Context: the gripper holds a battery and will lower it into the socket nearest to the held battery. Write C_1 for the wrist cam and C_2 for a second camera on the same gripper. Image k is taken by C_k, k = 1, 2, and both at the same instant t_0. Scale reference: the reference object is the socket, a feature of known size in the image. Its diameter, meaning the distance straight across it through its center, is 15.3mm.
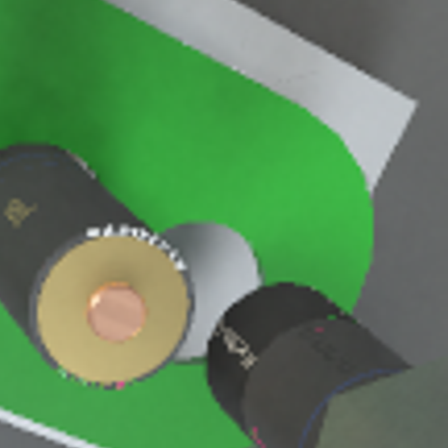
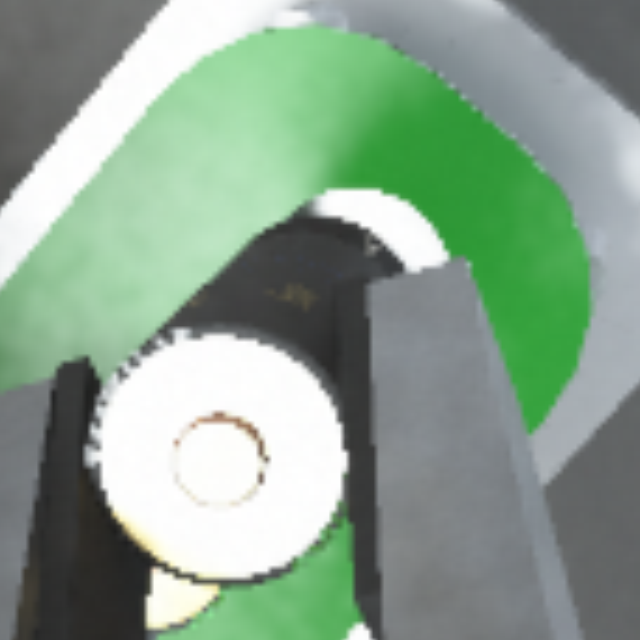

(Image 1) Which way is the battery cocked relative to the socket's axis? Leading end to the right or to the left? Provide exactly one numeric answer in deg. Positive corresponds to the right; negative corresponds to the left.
0
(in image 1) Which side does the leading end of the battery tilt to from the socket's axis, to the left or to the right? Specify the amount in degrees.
0°
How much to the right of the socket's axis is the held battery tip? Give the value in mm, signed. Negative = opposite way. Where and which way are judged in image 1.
+1.0
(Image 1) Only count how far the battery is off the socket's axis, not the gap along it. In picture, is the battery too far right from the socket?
Yes
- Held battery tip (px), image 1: [277, 355]
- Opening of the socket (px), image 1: [195, 294]
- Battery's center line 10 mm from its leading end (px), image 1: [316, 392]
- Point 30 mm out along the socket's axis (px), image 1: [299, 392]
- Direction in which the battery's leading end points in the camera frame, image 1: [-0.43, -0.41, 0.81]
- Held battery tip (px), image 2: [318, 312]
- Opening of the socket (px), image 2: [354, 283]
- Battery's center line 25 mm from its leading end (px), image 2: [277, 373]
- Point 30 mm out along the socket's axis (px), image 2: [309, 347]
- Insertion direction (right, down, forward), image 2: [0.16, -0.19, 0.97]
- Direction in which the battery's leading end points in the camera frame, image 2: [0.14, -0.19, 0.97]
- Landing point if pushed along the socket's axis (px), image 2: [350, 270]
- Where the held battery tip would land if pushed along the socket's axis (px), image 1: [204, 288]
